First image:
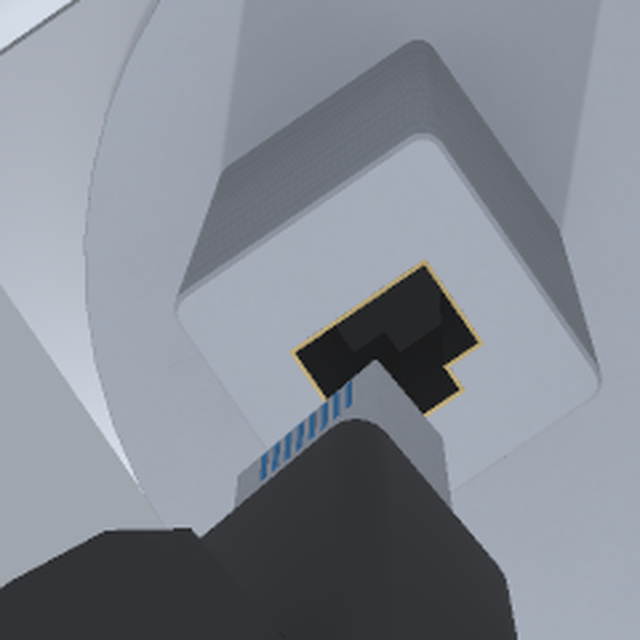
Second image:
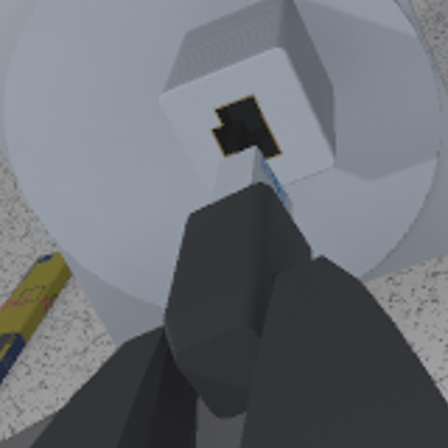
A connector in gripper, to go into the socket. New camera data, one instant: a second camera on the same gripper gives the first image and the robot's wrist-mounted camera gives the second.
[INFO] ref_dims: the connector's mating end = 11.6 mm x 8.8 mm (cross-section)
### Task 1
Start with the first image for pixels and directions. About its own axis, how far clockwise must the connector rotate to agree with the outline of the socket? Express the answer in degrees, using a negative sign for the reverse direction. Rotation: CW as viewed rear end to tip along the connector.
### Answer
5
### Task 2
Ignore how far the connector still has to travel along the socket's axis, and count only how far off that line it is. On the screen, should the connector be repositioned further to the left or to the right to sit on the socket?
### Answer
It should be repositioned further to the right.
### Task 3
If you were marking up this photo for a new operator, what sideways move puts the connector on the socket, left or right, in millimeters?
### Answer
Right, 2.9 mm
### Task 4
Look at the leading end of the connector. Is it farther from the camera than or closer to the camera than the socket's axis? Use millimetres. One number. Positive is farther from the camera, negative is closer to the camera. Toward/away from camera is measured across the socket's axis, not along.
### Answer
-2.2
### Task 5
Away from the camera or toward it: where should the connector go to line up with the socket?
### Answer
Away from it
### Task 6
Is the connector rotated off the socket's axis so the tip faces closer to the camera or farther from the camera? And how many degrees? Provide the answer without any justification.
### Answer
Farther, 1 deg
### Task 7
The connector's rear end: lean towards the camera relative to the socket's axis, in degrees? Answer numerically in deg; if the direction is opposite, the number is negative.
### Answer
1
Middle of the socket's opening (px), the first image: [386, 347]
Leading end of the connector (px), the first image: [340, 454]
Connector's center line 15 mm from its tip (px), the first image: [340, 580]
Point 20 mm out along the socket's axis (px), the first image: [384, 470]
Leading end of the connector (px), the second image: [256, 182]
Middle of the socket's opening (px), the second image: [248, 131]
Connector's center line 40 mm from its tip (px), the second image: [235, 355]
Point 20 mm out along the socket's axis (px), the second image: [239, 185]
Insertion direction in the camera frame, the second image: [0.07, -0.35, 0.93]
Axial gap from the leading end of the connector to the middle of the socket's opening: 23.0 mm
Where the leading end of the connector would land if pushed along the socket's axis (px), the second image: [264, 120]
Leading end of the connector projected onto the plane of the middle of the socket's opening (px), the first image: [350, 316]
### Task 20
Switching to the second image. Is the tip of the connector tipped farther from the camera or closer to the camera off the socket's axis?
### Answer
Closer
